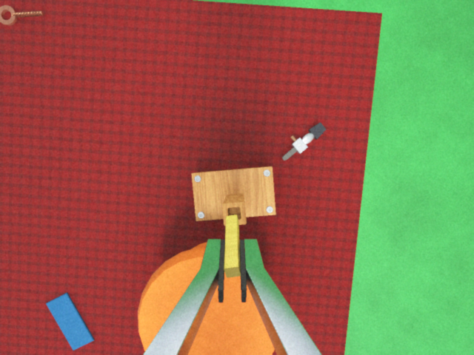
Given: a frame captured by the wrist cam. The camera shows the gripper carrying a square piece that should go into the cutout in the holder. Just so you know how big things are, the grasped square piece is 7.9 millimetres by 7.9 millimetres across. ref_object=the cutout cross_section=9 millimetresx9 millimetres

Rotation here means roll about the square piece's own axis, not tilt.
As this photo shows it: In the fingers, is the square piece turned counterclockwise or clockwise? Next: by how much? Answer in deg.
Counterclockwise, 11°
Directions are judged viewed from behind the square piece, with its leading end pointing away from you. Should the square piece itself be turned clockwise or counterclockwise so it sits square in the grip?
Clockwise
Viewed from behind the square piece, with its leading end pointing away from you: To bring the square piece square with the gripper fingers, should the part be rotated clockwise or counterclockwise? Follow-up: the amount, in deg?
Clockwise, 11°
